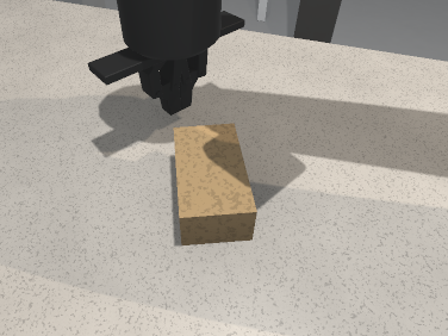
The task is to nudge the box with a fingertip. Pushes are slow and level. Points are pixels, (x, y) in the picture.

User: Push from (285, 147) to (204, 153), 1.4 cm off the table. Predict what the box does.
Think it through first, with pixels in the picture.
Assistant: In the picture, it goes mostly left.
The center of mass is at (209, 179).
The push's line passes above the center of mass.
Pushing left, above the center of mass, turns it counterclockwise.
Answer: It slides, and turns counterclockwise by about 40° (seen from above).
